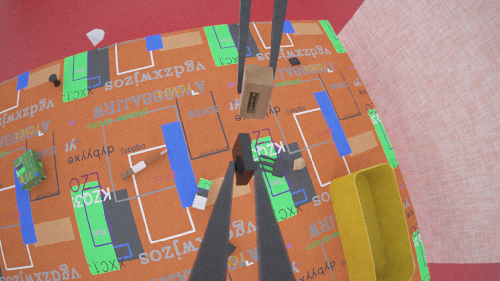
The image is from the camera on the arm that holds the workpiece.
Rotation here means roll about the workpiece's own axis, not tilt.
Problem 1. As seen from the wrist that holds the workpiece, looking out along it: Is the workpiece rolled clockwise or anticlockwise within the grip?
Clockwise

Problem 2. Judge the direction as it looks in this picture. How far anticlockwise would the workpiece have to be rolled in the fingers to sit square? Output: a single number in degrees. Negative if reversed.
14

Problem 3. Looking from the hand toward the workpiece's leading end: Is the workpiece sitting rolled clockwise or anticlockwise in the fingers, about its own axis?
Clockwise

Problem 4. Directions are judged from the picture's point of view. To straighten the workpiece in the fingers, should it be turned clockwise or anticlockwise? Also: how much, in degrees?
14° anticlockwise

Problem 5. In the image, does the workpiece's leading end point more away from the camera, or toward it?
Away
